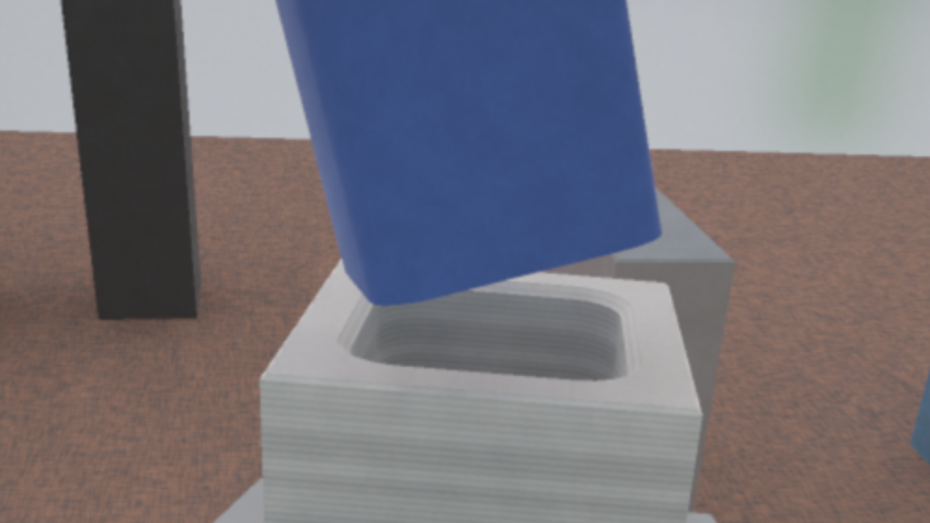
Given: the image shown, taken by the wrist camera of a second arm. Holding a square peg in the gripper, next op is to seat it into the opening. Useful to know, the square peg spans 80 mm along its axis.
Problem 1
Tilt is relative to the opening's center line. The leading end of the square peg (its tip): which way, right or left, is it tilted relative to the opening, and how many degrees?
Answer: Right, 15°
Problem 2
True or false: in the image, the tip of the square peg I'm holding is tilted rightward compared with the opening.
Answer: True
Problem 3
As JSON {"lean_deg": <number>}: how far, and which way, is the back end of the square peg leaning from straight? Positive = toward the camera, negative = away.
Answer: {"lean_deg": -5}
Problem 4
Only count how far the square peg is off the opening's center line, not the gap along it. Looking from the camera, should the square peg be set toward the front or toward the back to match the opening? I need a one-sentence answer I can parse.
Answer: It should be set toward the back.
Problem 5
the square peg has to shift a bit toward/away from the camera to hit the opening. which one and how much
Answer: away, 9 mm
